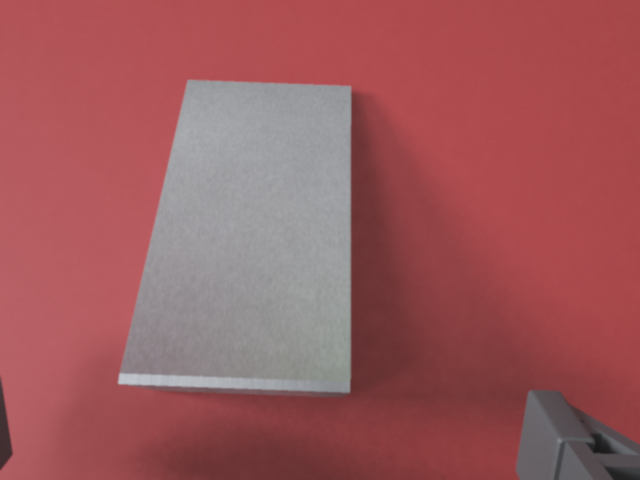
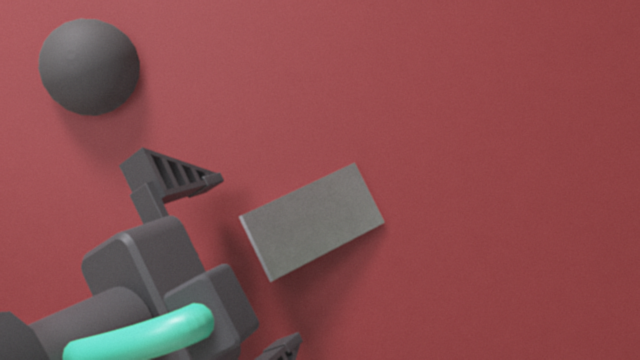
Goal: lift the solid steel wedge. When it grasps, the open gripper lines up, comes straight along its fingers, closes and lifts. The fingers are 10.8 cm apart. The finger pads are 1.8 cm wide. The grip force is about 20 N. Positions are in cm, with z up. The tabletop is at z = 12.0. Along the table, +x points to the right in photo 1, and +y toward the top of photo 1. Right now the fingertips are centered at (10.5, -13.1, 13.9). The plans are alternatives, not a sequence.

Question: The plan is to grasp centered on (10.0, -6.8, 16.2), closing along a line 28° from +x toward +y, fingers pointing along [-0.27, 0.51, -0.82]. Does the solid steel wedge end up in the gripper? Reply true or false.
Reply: false

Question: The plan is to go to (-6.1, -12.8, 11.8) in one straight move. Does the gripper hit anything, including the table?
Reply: Yes.

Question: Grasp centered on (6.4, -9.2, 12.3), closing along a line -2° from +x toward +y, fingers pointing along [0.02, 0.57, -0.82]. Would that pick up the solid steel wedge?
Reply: No.

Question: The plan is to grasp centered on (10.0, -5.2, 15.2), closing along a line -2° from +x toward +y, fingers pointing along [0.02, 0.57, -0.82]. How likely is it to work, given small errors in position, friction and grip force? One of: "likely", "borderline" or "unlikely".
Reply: unlikely

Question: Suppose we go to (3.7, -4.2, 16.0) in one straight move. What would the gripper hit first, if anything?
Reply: Nothing

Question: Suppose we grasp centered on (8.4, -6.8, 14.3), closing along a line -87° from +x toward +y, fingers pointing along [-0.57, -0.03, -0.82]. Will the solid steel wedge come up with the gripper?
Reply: No.

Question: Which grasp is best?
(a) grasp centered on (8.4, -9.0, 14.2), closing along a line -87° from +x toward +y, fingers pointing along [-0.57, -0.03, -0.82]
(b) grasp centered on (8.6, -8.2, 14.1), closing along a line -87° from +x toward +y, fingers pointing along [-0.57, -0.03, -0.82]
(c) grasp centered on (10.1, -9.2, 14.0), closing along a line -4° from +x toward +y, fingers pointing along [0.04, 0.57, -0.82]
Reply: (c)

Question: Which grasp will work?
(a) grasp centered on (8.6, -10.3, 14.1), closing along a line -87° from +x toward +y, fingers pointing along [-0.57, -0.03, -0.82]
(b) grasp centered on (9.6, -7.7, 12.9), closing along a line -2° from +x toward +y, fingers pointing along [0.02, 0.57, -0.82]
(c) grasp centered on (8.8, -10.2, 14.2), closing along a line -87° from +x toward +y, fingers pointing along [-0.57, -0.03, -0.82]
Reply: (b)

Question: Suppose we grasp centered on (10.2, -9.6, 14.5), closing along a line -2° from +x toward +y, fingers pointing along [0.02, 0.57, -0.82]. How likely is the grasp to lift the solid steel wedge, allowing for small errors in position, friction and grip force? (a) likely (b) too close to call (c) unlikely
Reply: b

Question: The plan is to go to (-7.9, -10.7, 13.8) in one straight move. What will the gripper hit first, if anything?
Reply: The solid steel wedge
